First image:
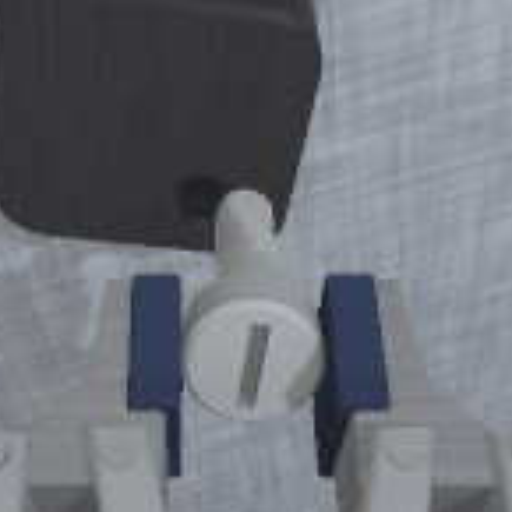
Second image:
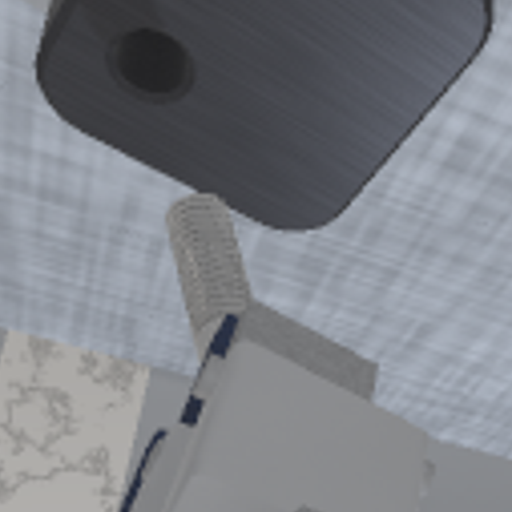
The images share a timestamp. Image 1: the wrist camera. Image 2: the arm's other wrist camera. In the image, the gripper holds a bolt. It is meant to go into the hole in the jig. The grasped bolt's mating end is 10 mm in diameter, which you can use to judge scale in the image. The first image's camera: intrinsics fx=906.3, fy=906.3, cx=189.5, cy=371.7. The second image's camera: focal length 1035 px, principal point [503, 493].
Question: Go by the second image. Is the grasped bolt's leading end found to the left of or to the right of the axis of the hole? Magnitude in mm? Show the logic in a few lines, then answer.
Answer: Leading end at [197, 215], hole at [151, 66]
Gap along the axis ≈ 20.0 mm
Pushed straight in, it lands at [204, 135]
Its miss has a component of 60.9 px to the right
Scale that way ≈ 6.68 px/mm
Offset = 60.9 / 6.68 = 9.1 mm
Answer: right, 9.1 mm
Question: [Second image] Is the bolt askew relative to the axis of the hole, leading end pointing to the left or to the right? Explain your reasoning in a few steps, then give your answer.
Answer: Leading end at [197, 215]
10 mm back along its center line: [210, 263]
If it were straight, that would be at [194, 259]
The difference has a component of 16.3 px to the right
At about 7.05 px/mm, that's 16.3 / 7.05 = 2.3 mm
Its back end leans asin(2.3 / 10) = 13° that way, so its leading end points to the left
Answer: left
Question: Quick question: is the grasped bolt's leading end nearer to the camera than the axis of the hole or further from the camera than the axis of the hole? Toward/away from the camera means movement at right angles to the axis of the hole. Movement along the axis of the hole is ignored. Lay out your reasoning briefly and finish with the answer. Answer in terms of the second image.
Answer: The second image: leading end at [197, 215], hole at [151, 66]
The first image: leading end at [244, 214], hole at [200, 200]
Let g be the gap along the axis, d the offset away from the second image's camera, and s the offset to the right in the second image
s ≈ 9.1 mm
In the second image it looks 19.4 mm out along the axis: 0.55 g + 0.83 d - 0.04 s = 19.4
In the first image it looks 2.3 mm out along the axis: 0.58 g - 0.2 d - 0.79 s = 2.3
Solving: g = 20.0 mm, d = 10.6 mm
Answer: further
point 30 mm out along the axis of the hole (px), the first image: [199, 299]
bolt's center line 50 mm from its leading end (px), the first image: [252, 363]
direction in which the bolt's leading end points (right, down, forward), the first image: [0.03, -0.54, 0.84]
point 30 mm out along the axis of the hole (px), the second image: [133, 191]
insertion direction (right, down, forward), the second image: [-0.11, -0.81, 0.57]
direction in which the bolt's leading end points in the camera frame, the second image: [-0.31, -0.84, 0.45]
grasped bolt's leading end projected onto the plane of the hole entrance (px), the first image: [241, 151]
